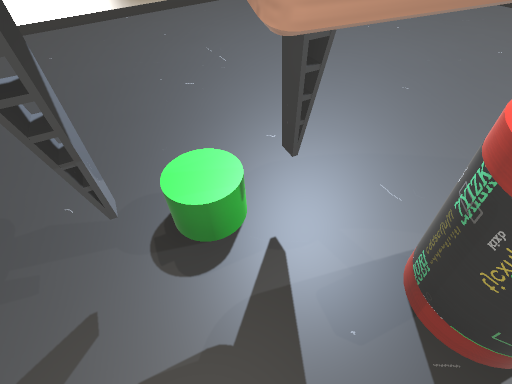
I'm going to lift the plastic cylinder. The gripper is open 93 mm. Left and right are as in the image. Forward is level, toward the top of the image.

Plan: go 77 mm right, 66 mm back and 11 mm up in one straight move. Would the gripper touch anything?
Yes
